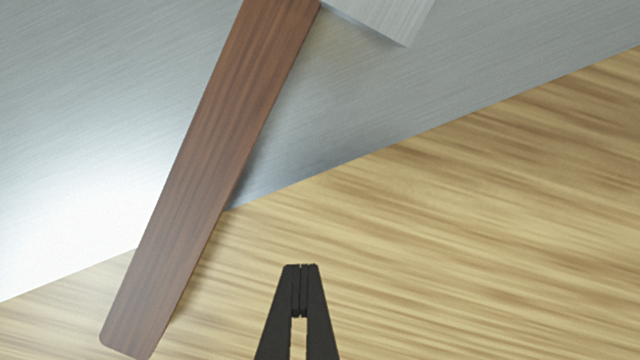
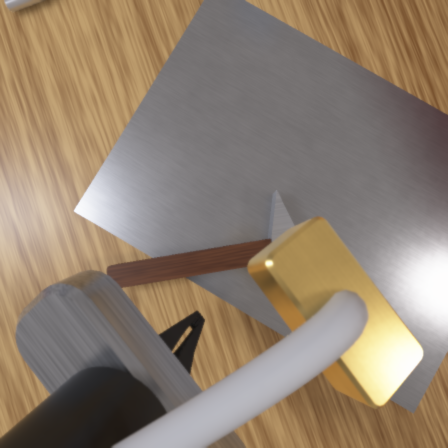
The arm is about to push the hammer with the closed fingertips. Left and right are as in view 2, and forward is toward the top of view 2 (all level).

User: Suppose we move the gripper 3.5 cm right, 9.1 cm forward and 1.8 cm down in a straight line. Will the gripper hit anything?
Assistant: No.
